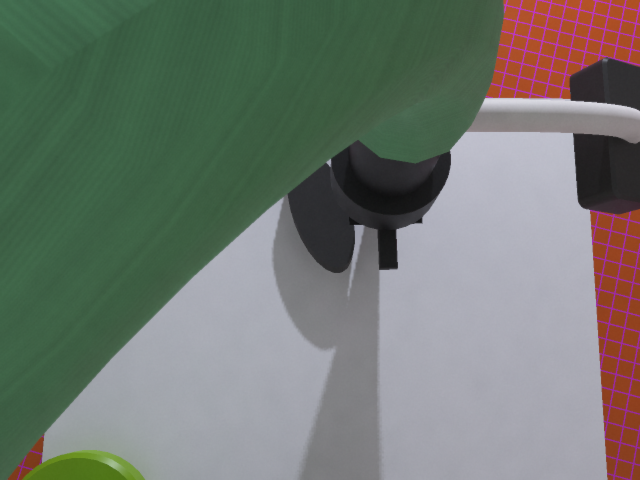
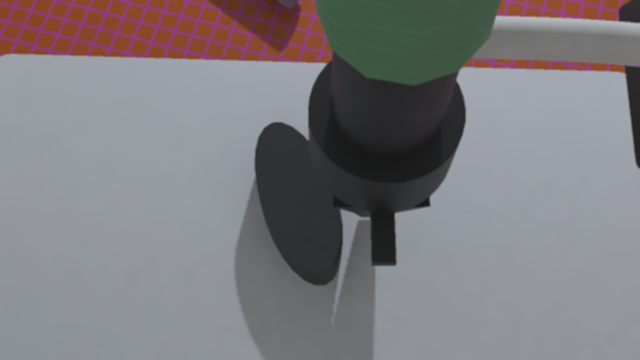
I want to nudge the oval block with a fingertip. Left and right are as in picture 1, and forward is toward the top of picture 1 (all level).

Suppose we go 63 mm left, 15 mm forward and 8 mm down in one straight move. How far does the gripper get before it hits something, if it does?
About 9 mm
